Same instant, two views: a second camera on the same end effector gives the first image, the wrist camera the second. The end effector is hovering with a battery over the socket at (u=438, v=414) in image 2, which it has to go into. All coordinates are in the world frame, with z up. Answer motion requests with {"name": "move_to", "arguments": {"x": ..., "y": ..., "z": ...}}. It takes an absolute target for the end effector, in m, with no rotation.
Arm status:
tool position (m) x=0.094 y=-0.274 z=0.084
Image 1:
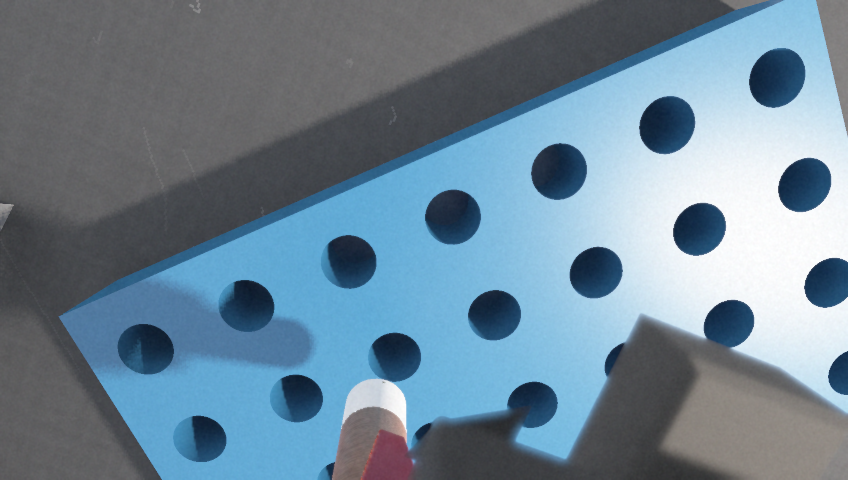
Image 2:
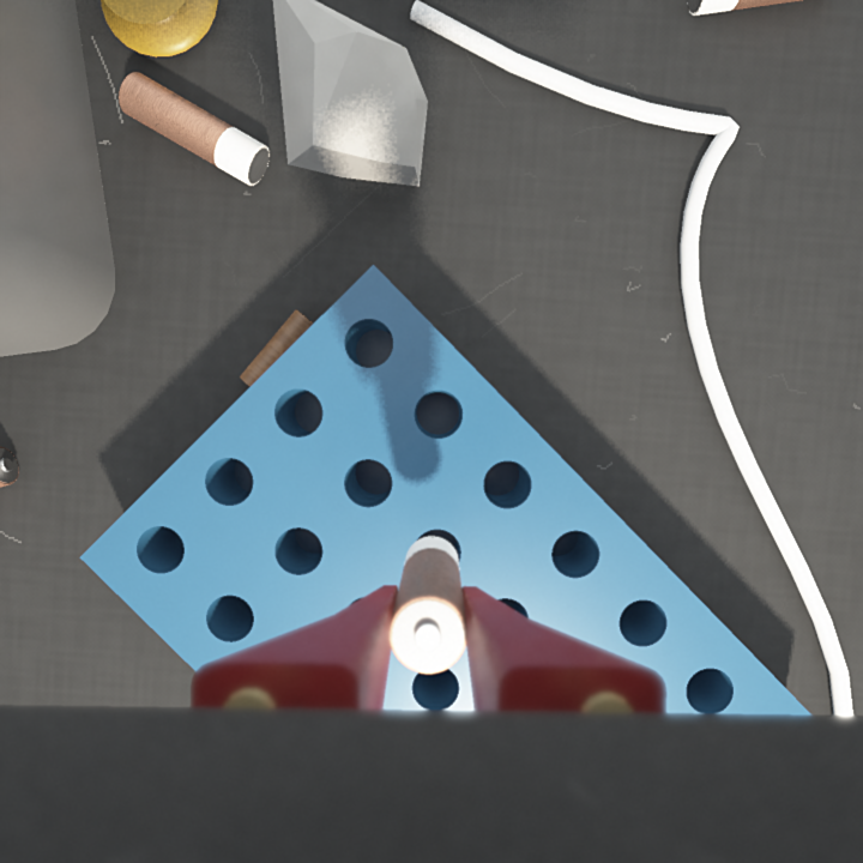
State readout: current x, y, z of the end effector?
x=0.094 y=-0.274 z=0.084
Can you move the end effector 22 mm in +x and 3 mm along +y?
{"name": "move_to", "arguments": {"x": 0.116, "y": -0.271, "z": 0.084}}
